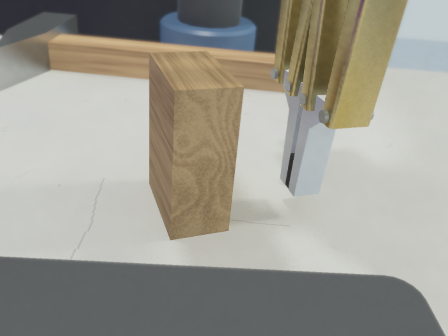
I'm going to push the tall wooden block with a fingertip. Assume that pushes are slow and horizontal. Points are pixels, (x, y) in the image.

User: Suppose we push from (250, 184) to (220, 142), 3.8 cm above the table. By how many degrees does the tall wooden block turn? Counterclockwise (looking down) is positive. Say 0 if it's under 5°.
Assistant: 7

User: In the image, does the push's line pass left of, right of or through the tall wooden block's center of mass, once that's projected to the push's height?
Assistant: Right of it

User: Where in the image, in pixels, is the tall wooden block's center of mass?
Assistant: (189, 142)
